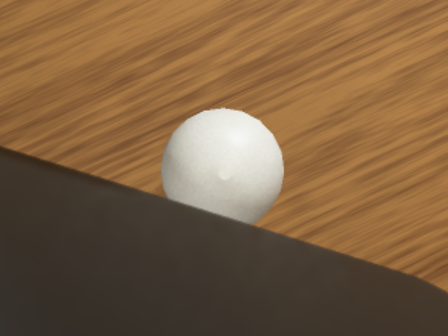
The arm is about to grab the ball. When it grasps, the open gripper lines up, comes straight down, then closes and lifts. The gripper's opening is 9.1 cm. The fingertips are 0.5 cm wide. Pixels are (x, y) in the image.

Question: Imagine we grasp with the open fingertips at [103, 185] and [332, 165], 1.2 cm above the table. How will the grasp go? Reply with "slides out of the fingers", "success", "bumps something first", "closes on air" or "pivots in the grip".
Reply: success
